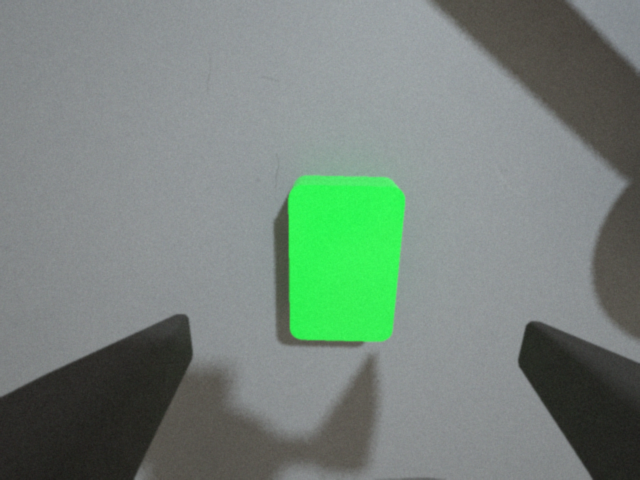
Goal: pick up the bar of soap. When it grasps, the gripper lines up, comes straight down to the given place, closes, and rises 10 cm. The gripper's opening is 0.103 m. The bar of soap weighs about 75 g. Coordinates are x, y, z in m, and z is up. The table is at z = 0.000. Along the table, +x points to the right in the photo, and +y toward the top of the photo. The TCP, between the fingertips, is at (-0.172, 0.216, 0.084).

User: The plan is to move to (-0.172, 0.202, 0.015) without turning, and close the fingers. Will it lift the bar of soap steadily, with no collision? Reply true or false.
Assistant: true

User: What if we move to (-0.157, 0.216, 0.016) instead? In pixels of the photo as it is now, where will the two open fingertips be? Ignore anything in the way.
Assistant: (270, 255) and (484, 258)

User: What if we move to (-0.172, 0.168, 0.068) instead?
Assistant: (219, 414) and (479, 420)
